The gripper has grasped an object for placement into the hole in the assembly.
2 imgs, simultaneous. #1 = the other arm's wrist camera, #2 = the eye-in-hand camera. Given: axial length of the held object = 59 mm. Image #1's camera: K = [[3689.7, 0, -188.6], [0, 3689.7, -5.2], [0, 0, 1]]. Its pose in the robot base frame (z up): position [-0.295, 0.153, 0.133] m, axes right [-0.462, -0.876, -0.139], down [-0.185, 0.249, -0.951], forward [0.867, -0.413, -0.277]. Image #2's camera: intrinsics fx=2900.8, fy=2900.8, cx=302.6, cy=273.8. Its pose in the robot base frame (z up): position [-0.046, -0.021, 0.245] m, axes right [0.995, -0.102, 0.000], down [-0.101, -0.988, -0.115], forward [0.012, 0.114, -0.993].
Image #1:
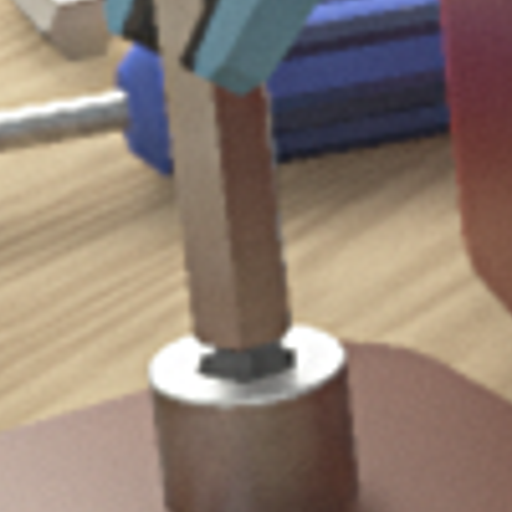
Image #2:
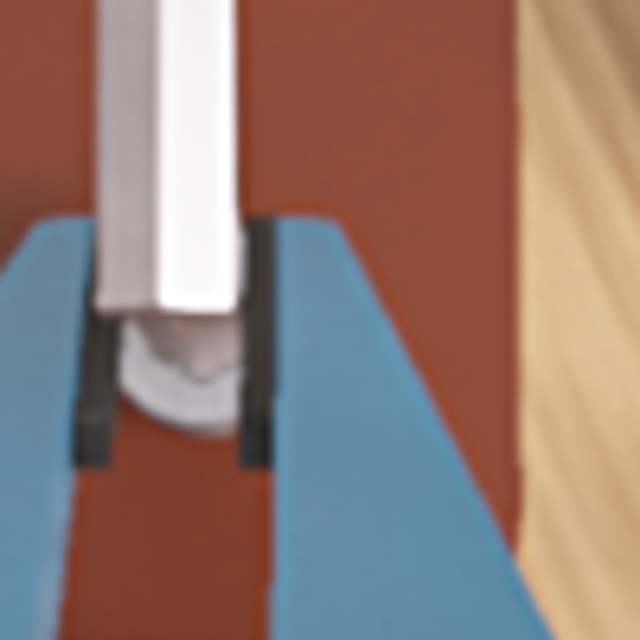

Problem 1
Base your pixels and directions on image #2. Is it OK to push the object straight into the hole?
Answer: Yes. It's lined up and straight, so slide it straight in.

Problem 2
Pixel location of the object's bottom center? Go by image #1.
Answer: (243, 335)

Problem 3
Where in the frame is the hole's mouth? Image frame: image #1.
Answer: (246, 361)

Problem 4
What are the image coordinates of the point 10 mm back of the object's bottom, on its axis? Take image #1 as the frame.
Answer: (231, 222)

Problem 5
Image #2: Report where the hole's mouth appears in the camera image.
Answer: (201, 325)

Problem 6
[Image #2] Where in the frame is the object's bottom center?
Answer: (202, 323)

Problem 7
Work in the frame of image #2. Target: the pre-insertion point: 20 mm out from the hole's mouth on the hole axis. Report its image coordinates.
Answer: (192, 298)

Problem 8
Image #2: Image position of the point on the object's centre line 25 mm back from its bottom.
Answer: (188, 289)

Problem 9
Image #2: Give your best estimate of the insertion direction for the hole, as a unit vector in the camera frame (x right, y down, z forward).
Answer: [0.00, 0.11, 0.99]

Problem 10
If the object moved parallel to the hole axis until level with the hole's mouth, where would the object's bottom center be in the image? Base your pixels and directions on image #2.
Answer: (203, 326)

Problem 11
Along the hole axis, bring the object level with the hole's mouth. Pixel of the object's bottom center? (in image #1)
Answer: (246, 360)

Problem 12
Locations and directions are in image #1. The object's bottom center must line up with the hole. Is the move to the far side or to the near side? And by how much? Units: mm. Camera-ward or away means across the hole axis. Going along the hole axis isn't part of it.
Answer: 0.2 mm to the near side
